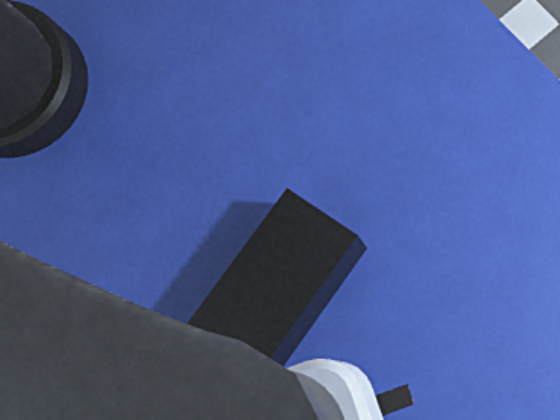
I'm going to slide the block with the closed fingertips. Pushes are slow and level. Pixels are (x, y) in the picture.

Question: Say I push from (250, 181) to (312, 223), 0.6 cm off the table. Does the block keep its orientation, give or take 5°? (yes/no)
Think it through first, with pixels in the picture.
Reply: In the picture, it goes mostly right.
The center of mass is at (279, 287). Projected to the push's height, it's at (284, 290).
The push's line passes above the center of mass.
Pushing right, above the center of mass, turns it clockwise.
Answer: no
